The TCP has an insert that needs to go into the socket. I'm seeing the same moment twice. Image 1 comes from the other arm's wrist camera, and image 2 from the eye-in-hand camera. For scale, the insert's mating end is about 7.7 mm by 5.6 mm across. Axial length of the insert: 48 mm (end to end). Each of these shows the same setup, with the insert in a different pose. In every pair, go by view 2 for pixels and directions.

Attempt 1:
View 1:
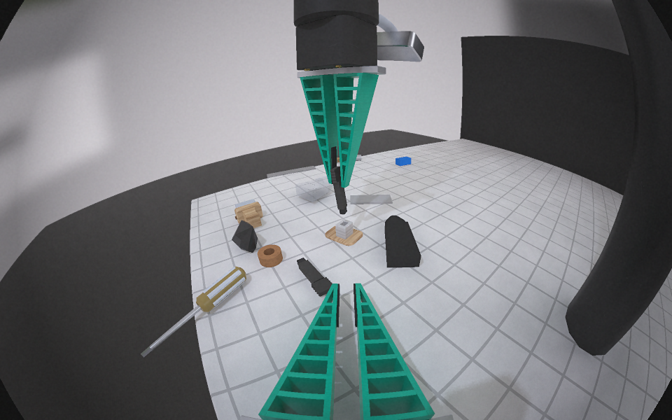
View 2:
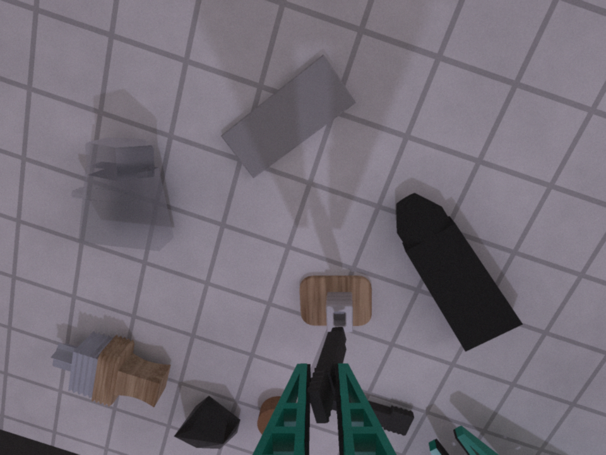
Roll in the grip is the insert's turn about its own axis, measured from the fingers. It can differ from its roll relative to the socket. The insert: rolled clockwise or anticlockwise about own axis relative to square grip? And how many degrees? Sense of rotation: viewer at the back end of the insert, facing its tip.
13 degrees anticlockwise
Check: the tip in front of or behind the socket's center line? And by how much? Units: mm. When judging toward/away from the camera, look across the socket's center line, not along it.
0 mm
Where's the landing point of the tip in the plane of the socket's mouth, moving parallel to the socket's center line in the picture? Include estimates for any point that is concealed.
(339, 319)

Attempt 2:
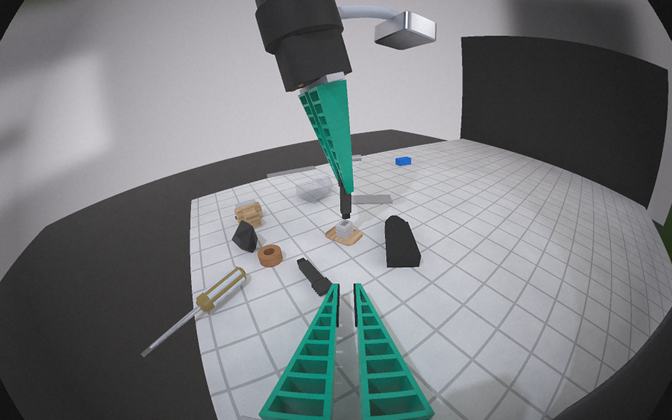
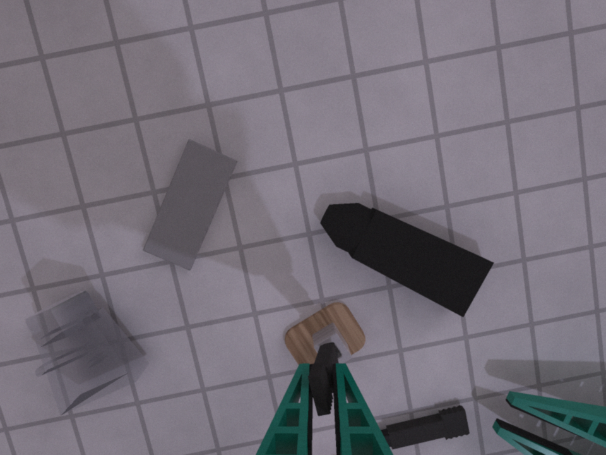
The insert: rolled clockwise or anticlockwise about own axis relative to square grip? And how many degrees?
13 degrees anticlockwise
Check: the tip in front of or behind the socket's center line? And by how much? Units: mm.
3 mm in front
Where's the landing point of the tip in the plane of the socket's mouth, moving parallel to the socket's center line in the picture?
(329, 346)
